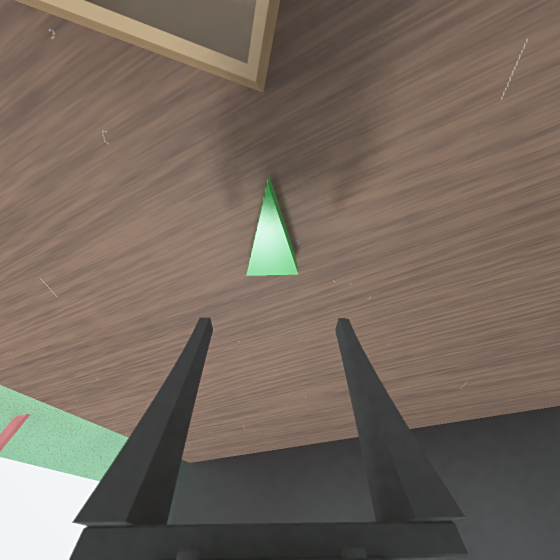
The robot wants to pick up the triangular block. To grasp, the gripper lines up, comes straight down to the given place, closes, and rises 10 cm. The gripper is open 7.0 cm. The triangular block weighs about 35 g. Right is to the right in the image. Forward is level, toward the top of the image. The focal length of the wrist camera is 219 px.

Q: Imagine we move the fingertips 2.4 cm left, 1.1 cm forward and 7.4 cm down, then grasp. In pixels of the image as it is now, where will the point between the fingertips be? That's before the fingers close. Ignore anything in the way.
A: [244, 243]

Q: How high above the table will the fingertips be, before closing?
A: 1.6 cm

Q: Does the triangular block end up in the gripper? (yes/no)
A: no

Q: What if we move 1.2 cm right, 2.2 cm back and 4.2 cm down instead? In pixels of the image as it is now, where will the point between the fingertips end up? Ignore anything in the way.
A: [290, 301]

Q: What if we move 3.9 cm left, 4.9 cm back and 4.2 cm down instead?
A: [229, 324]
